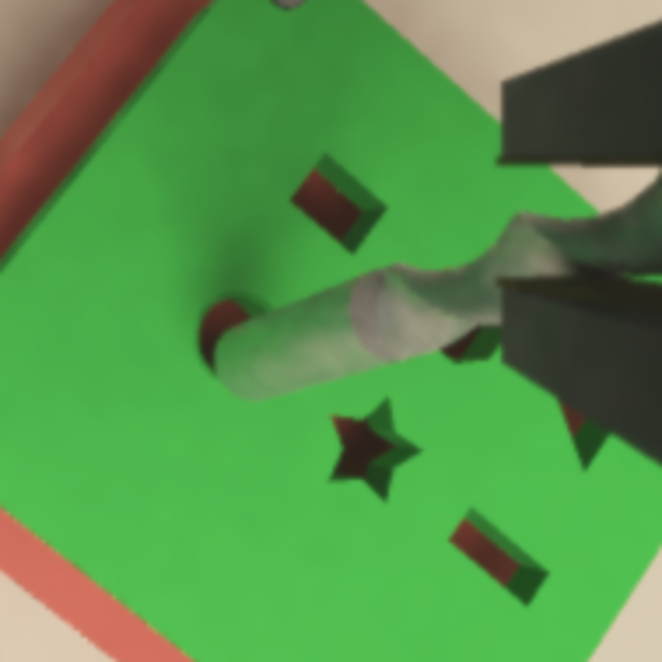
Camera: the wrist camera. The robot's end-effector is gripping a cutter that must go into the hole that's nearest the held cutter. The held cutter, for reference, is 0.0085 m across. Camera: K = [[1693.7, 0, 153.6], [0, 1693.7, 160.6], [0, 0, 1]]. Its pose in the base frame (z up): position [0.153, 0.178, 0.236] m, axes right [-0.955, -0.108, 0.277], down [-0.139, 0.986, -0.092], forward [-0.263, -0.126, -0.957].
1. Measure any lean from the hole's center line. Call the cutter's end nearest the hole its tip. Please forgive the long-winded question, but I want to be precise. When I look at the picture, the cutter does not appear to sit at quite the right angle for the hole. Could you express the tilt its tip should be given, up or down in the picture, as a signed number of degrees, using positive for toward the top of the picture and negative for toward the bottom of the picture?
+9°

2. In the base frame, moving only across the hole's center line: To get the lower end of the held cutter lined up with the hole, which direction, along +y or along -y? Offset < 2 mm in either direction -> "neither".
-y

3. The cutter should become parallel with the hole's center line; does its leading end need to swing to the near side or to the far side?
far side

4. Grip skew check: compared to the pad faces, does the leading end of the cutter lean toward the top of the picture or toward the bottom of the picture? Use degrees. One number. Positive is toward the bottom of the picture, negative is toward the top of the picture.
+14

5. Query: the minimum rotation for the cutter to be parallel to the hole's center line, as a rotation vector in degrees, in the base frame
[-9, 1, 0]

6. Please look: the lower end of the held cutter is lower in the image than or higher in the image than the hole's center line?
lower

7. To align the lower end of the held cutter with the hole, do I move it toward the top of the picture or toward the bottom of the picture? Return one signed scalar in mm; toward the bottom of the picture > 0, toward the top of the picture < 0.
-3

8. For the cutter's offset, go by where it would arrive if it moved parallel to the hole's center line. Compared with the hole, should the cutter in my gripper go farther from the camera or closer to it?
It should go farther from the camera.

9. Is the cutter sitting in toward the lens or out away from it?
in

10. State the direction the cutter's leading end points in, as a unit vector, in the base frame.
[0.03, 0.15, -0.99]

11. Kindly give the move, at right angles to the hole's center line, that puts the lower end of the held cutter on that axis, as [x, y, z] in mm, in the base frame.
[-1.7, -2.8, 0.0]
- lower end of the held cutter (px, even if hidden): [248, 362]
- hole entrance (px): [239, 338]
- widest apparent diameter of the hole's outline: 83 px
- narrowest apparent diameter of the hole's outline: 78 px
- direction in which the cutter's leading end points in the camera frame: [-0.31, 0.24, 0.92]
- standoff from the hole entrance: 9 mm
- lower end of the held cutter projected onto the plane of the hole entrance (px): [222, 361]
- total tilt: 9°
